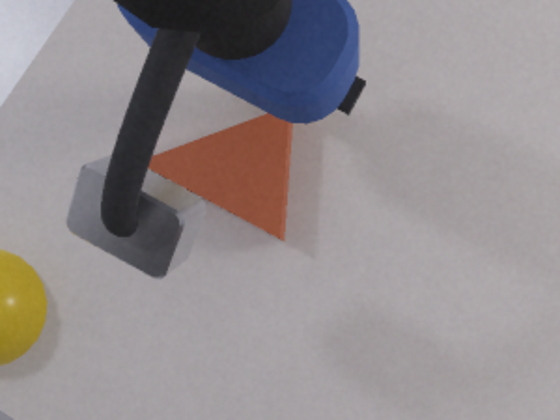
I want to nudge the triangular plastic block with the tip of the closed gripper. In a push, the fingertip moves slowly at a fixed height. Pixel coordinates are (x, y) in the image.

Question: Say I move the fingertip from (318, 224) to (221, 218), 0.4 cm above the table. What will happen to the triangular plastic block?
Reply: It slides, and turns clockwise by about 50° (seen from above).
